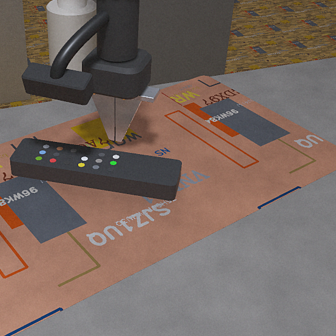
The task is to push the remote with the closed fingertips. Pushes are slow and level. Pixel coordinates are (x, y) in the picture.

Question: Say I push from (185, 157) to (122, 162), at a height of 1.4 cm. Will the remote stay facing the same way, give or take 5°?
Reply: No
